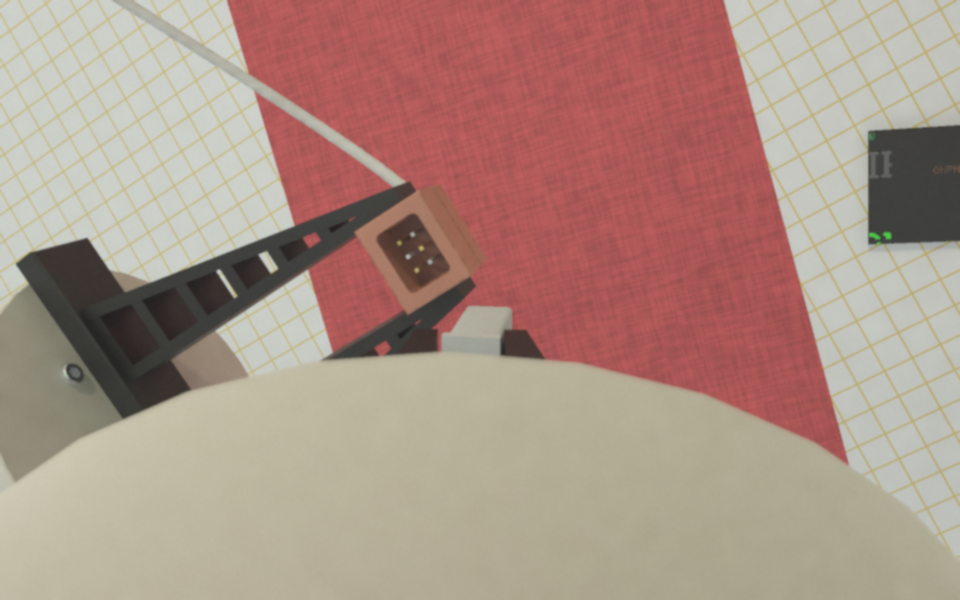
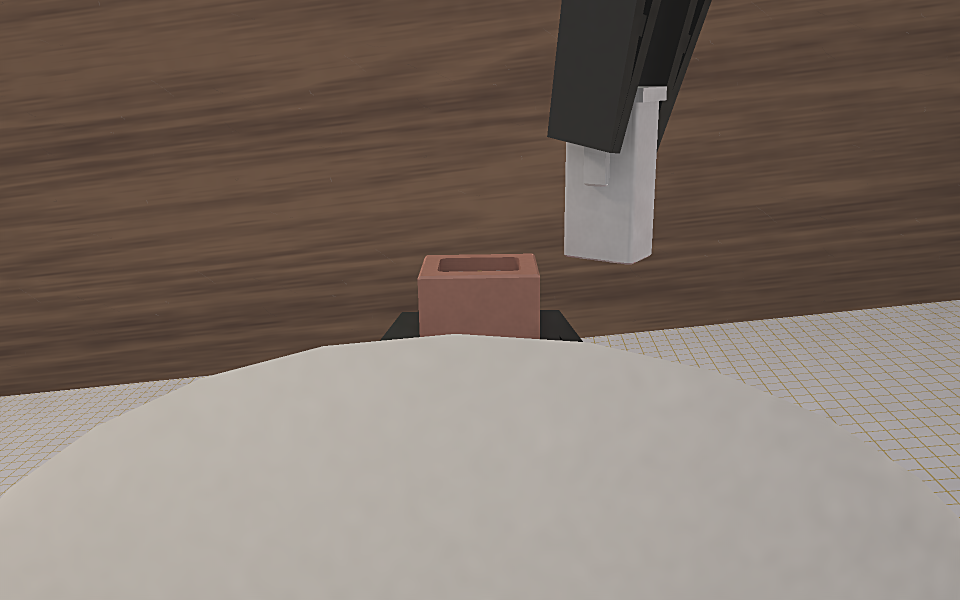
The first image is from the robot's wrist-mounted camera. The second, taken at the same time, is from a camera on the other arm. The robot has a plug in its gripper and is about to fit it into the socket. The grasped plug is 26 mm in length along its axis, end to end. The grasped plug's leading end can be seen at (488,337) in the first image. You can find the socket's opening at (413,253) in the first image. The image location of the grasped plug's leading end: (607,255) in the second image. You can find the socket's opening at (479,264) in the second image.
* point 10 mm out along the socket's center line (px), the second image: (478,200)
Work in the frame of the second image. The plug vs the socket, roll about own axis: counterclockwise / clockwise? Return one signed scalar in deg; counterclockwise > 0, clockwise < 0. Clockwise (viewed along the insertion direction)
-33
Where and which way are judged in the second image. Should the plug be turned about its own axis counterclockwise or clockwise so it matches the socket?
counterclockwise
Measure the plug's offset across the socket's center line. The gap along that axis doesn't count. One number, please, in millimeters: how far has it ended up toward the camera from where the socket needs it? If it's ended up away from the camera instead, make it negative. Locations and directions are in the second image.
-5 mm
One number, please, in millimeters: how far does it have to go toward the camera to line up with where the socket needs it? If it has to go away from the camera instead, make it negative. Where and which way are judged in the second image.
+5 mm
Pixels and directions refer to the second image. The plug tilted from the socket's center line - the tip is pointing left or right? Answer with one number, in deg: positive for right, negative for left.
-1
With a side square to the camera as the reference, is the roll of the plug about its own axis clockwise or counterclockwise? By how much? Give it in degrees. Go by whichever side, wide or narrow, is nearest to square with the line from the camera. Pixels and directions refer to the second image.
clockwise, 25°
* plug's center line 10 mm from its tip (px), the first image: (482,351)
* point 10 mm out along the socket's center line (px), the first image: (401,261)
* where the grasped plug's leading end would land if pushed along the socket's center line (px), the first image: (488,337)
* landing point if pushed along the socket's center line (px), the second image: (607,257)
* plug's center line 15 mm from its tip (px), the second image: (610,161)
